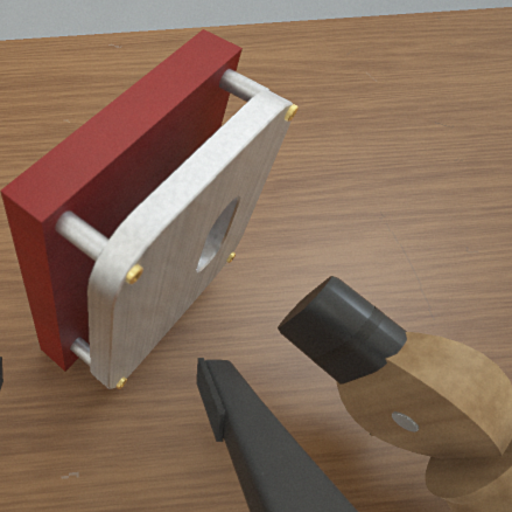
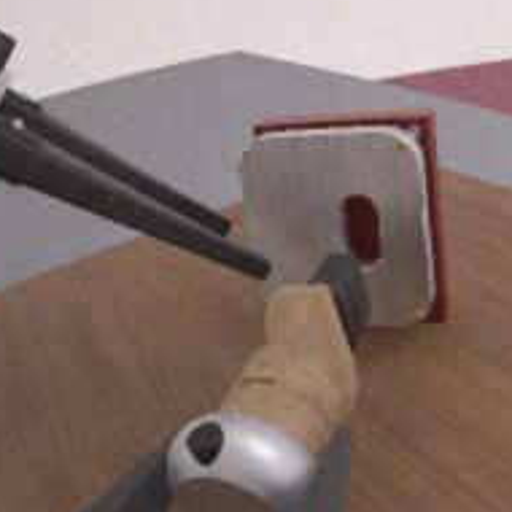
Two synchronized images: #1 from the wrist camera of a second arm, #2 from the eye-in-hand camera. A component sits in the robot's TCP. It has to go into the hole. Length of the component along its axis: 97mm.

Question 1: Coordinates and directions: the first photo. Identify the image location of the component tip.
(303, 303)

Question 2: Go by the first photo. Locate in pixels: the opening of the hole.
(217, 236)

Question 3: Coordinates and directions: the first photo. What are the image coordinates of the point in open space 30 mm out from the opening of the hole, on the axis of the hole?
(315, 301)

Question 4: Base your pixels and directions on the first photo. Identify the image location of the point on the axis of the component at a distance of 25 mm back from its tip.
(383, 369)

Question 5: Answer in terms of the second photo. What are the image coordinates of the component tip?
(347, 286)

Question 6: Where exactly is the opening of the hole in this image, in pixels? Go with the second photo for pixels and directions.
(360, 233)

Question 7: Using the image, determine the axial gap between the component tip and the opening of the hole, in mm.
28

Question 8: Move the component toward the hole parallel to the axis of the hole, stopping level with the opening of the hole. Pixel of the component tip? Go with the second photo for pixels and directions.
(368, 251)

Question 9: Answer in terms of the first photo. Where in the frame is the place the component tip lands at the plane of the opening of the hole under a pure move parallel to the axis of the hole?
(217, 245)

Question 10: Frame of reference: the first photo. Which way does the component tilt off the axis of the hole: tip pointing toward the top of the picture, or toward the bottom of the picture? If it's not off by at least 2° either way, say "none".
up

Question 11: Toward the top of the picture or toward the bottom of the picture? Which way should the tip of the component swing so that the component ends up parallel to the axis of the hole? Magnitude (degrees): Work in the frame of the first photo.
6° down

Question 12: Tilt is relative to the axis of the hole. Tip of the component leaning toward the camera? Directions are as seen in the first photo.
Yes

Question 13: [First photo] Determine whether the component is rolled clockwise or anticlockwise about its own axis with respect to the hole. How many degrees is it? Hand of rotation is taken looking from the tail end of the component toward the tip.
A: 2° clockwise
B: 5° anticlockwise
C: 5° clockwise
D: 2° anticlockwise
B

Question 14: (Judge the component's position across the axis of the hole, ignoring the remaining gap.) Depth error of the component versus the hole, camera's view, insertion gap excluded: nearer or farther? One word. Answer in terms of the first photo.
farther

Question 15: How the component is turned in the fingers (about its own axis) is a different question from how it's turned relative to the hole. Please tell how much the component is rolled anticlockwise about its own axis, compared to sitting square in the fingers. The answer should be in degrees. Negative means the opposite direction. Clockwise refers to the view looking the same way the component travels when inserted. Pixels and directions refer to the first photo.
5
